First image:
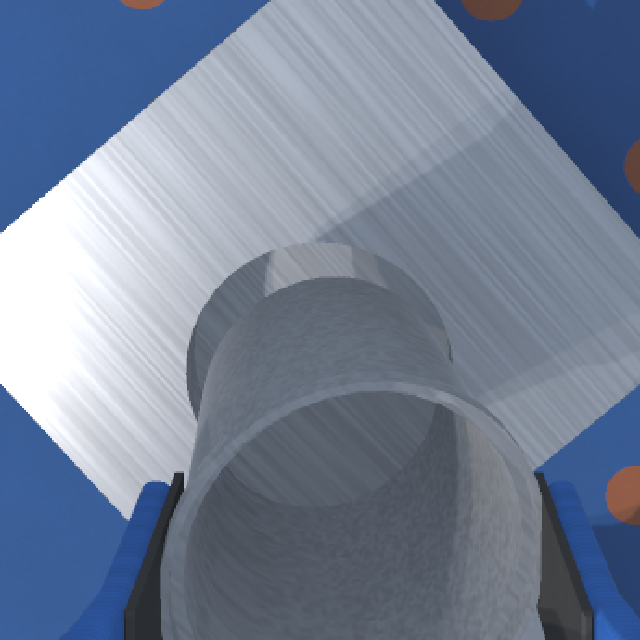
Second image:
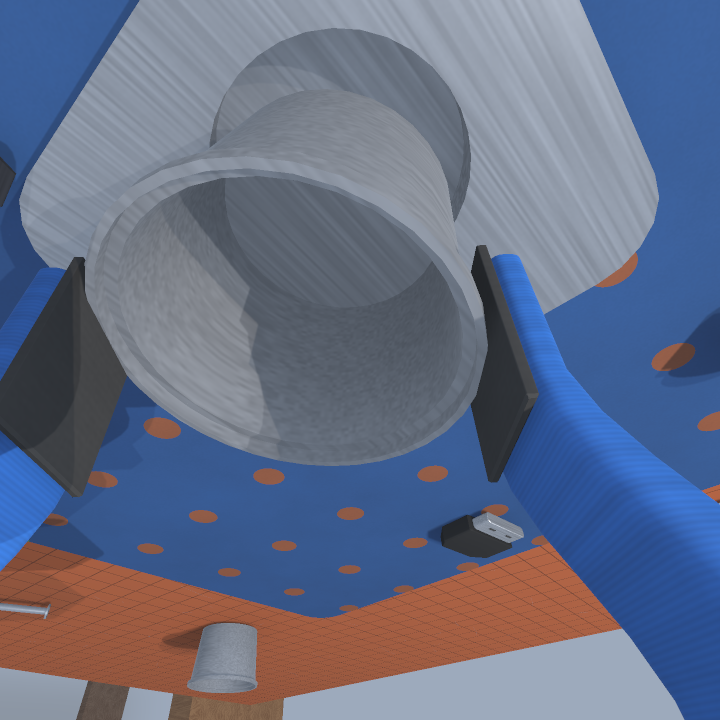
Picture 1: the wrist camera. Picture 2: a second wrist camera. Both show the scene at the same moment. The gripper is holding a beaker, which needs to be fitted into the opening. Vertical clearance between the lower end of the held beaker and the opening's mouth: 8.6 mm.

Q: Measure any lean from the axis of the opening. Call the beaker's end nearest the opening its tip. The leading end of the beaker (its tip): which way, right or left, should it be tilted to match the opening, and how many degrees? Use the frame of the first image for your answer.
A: Right, 9.7°
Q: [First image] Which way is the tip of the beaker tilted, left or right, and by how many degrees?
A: Left, 9.7 degrees
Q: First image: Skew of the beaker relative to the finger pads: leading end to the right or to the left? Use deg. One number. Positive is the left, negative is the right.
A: 9.6
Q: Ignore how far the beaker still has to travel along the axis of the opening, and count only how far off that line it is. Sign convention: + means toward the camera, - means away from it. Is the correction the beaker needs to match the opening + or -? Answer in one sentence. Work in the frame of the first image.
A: The correction is -.
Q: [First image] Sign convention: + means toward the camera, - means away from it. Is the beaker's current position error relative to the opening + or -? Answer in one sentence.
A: The error is +.
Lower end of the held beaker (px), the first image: (325, 393)
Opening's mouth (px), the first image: (319, 372)
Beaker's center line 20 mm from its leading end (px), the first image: (344, 487)
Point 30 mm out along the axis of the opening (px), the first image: (307, 508)
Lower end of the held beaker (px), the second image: (333, 217)
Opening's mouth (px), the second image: (341, 183)
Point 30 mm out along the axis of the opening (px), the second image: (342, 285)
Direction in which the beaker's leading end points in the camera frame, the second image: [0.14, -0.70, 0.70]
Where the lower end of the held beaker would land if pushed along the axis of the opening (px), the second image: (333, 193)
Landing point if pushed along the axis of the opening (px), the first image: (327, 362)
